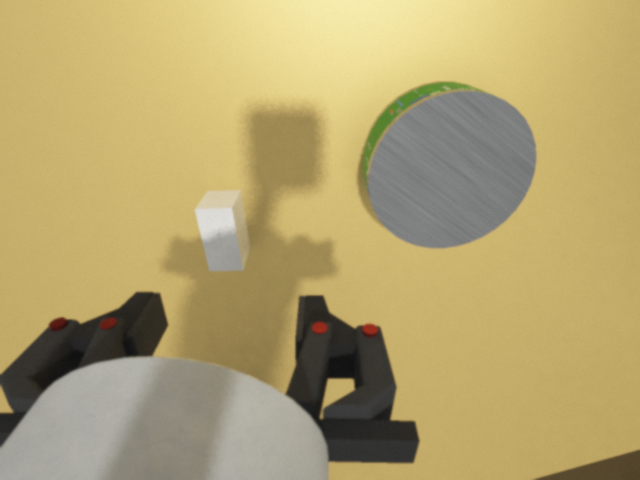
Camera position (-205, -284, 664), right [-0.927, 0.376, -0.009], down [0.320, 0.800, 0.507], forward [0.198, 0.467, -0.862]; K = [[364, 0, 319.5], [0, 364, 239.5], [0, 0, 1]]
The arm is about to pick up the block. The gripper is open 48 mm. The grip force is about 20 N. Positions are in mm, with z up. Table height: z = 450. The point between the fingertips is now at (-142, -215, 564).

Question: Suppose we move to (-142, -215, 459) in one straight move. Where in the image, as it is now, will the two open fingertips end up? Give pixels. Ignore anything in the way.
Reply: (230, 192) and (309, 194)

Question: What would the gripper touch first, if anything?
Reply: The block
